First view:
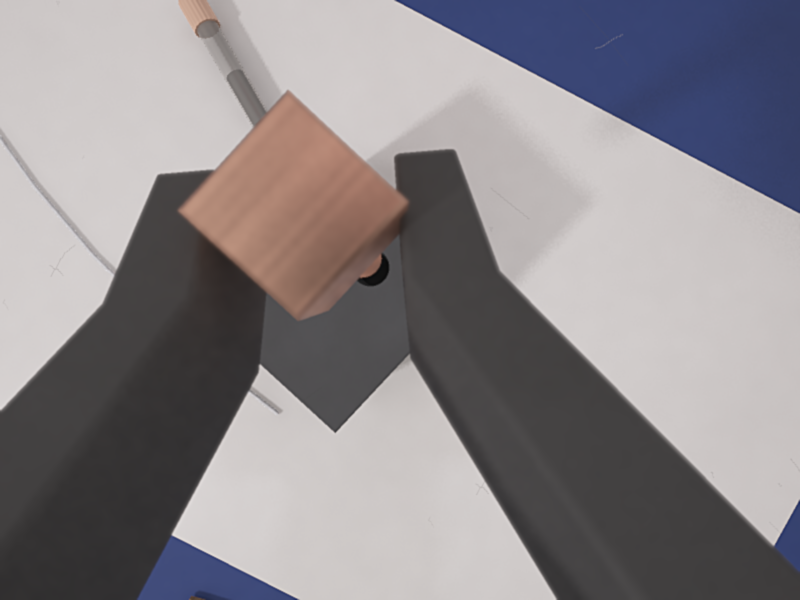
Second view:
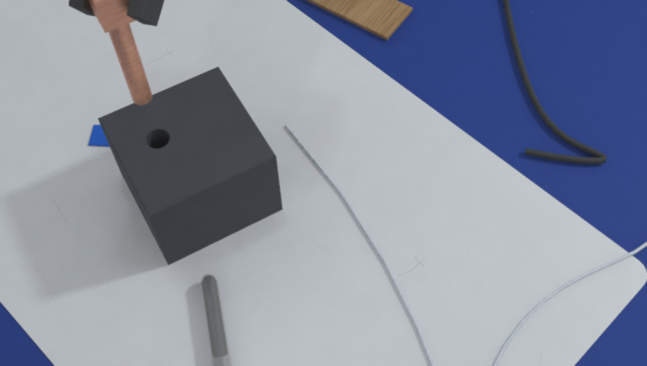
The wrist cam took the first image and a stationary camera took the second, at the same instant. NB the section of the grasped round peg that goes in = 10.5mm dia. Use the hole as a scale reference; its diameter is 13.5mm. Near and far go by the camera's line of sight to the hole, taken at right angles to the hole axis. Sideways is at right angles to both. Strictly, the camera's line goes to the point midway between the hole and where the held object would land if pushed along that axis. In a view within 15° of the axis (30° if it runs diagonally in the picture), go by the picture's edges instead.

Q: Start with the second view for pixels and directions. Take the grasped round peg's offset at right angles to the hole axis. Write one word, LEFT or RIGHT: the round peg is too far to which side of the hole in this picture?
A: LEFT
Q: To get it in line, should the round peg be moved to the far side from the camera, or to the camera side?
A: To the far side from the camera, 0.6 mm.
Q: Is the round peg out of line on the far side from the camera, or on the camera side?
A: On the camera side, 0.6 mm.
